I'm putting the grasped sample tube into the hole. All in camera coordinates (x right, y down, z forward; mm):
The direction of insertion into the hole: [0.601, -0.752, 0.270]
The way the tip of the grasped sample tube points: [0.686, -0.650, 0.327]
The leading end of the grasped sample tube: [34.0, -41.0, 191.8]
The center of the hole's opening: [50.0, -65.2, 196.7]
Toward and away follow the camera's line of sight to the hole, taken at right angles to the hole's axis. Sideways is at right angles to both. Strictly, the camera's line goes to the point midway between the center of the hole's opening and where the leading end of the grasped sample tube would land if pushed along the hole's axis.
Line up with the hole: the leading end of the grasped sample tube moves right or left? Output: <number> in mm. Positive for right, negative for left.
-2.6
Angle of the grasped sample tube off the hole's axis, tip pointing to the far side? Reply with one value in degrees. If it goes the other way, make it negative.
4
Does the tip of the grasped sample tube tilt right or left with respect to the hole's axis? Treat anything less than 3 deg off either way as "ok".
Right
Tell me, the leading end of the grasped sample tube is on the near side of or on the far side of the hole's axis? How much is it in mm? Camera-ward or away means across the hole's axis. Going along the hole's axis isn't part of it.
3.1 mm to the far side
